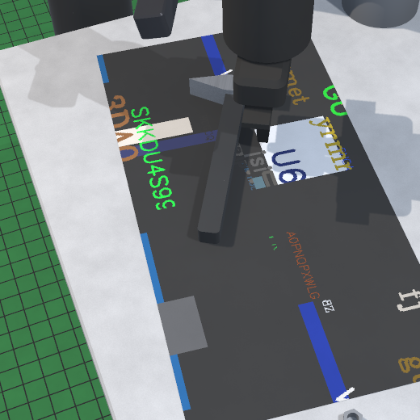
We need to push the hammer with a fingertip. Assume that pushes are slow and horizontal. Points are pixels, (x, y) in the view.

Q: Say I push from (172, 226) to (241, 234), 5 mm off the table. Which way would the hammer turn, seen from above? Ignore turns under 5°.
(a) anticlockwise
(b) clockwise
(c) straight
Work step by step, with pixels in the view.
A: In the view, it goes mostly right.
The center of mass is at (237, 99).
The push's line passes below the center of mass.
Pushing right, below the center of mass, turns it counterclockwise.
Answer: a
